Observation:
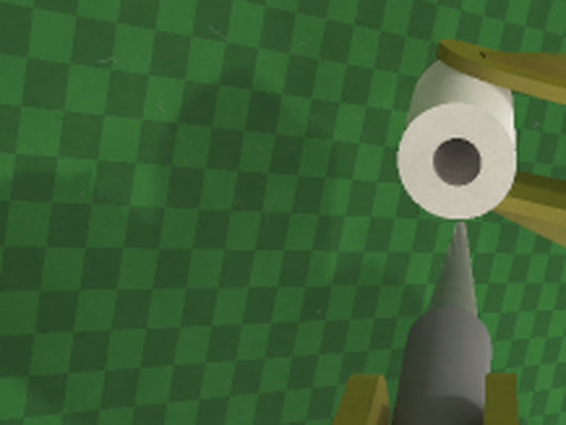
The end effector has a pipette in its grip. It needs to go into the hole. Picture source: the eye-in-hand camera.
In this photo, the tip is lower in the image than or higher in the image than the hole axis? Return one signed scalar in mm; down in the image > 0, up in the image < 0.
-0.3
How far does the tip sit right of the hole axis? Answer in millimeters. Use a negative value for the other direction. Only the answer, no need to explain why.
1.5
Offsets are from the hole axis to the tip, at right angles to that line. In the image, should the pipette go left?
Yes
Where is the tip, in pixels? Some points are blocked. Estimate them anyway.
(460,226)
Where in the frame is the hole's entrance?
(457,162)
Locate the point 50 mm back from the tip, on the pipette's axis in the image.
(447,361)
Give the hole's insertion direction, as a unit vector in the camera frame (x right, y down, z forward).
[-0.06, -0.42, 0.90]
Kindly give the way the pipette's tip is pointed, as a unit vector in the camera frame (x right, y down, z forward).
[-0.05, -0.43, 0.90]
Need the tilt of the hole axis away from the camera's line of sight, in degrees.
15 degrees
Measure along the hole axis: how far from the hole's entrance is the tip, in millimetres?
Unclear when looking along the axis: probably 20 to 44 mm. A side view would help.
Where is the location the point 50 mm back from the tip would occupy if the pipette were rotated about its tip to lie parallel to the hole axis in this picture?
(450,359)
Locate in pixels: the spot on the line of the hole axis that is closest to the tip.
(450,228)
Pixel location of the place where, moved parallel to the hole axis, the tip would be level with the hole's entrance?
(465,160)
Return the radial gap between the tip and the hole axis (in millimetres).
1.5 mm
